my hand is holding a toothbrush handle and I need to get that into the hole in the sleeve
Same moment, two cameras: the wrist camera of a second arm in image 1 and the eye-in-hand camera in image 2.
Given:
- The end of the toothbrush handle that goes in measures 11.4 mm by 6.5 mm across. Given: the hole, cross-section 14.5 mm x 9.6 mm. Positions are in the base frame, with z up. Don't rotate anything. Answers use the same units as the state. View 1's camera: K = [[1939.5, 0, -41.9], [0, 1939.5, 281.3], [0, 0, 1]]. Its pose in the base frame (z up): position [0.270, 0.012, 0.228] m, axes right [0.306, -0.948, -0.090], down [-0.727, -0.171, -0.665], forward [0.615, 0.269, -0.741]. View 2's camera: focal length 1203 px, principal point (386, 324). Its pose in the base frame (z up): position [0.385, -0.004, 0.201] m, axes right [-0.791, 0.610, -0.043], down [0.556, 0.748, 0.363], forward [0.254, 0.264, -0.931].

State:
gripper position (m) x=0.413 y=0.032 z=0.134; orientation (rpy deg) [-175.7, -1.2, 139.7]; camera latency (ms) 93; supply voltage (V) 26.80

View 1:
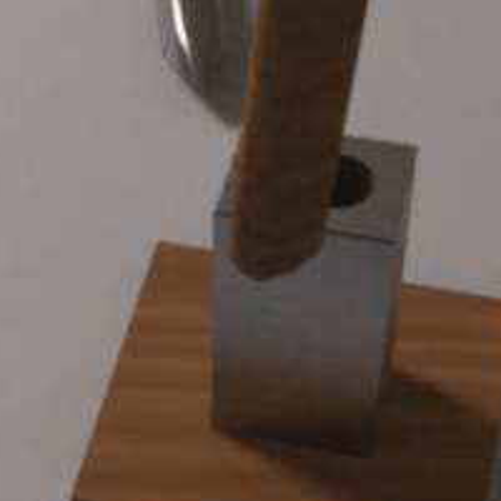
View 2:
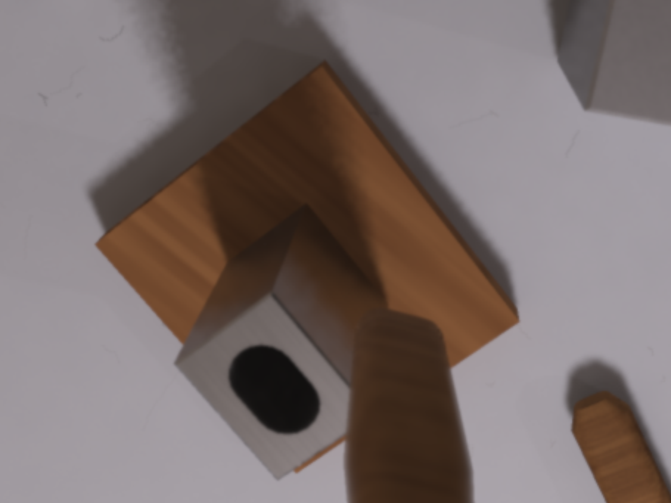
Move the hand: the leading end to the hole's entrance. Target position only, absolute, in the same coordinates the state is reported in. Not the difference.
x=0.434 y=0.030 z=0.128

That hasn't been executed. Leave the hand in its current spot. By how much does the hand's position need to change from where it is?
x=0.000 y=0.000 z=0.000

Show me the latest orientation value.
[-175.7, -1.2, 139.7]
